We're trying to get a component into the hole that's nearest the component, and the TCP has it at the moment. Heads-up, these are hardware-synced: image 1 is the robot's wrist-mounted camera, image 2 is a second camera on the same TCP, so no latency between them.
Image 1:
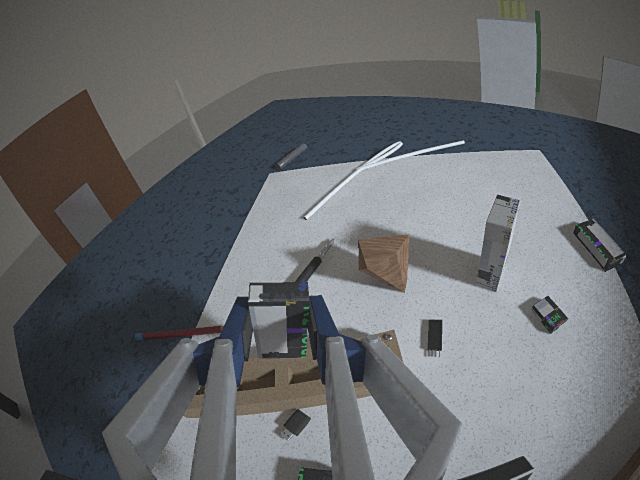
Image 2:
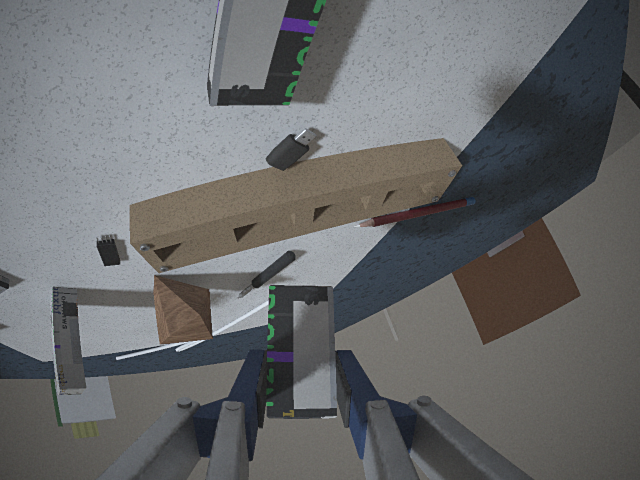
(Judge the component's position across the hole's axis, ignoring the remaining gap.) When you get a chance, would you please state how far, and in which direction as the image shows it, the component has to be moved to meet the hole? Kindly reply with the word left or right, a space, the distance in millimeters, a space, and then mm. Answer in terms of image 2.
left 7.8 mm

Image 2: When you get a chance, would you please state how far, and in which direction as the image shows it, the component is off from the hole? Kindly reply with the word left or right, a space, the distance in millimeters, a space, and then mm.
right 7.8 mm

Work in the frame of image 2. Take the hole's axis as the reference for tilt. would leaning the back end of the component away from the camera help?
yes

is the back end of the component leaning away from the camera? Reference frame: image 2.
no

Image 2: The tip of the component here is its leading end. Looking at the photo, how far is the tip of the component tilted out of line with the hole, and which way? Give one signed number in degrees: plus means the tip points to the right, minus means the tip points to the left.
18°

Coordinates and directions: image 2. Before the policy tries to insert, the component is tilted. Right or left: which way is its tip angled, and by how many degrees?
Right, 18 degrees
